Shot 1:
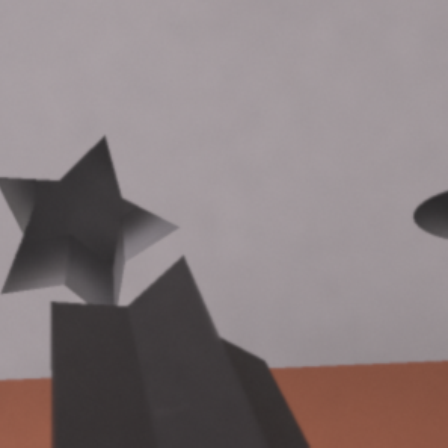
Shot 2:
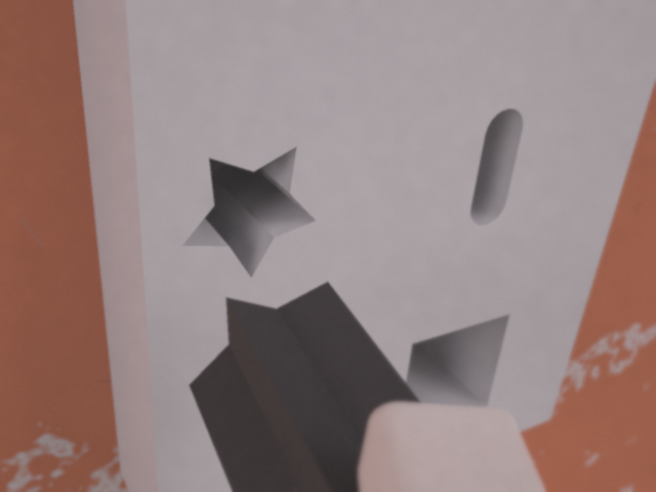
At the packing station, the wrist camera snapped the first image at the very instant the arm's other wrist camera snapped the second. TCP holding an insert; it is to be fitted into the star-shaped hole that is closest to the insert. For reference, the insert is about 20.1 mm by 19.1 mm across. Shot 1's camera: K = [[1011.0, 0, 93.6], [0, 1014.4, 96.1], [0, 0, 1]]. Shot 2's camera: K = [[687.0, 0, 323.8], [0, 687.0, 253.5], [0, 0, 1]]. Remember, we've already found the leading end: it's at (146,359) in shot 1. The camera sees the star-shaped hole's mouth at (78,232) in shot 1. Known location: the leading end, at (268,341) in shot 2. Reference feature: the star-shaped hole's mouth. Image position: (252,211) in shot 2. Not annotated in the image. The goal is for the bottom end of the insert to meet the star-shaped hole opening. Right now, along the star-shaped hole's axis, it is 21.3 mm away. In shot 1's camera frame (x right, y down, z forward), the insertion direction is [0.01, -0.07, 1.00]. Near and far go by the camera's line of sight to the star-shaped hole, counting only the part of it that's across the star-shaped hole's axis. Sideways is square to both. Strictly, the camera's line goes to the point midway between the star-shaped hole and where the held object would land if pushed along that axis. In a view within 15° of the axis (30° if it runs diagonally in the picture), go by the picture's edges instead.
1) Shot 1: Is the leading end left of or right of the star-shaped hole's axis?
Right
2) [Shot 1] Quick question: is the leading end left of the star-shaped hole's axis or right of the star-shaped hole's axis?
Right
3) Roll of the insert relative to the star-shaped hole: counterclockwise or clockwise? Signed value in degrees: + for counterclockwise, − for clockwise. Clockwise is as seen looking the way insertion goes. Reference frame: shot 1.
-1.7
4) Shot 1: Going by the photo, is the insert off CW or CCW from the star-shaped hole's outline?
It's off 1.7° CW.
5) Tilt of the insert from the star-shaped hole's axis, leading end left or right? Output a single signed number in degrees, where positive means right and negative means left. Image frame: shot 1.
-3.4
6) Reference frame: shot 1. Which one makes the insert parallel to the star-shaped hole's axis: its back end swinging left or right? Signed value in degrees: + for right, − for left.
-3.4
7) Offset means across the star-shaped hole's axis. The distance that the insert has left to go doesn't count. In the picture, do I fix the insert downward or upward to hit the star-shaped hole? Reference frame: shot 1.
Fix it upward in the picture.
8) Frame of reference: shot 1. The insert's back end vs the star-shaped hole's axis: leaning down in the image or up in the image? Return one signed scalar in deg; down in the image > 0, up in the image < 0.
4.5
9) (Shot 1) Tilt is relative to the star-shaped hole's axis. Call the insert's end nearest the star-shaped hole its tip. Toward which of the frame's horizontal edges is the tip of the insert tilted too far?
Toward the top edge
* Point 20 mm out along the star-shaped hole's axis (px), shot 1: (72,277)
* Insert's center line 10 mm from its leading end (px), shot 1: (158,410)
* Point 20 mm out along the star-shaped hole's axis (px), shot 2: (320,278)
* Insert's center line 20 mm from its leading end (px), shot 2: (340,465)
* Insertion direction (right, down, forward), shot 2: [-0.49, -0.46, 0.74]
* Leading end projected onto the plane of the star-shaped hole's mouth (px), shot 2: (204,259)
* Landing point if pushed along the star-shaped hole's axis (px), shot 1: (139,295)
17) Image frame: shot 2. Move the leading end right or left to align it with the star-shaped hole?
Right
